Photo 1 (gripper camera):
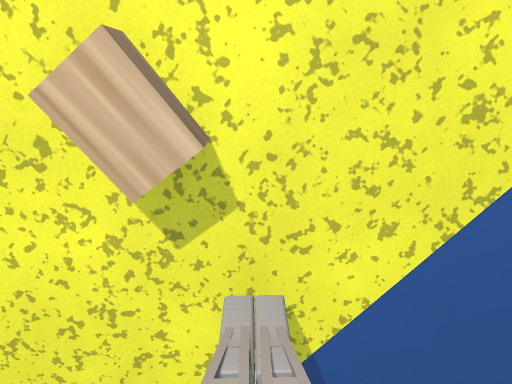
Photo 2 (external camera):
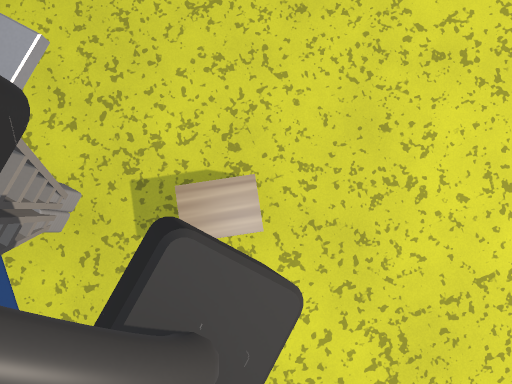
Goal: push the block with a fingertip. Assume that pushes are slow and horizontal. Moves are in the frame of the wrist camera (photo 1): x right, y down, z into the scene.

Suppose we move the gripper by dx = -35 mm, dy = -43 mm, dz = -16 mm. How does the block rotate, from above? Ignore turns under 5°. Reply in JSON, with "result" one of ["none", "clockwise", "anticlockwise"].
{"result": "clockwise"}

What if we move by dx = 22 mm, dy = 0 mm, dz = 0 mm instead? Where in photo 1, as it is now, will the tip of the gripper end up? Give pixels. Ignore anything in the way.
(320, 308)

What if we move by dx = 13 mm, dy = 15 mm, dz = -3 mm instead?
(295, 360)

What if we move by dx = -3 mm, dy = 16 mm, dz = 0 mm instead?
(244, 358)

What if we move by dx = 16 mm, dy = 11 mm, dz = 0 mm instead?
(304, 342)
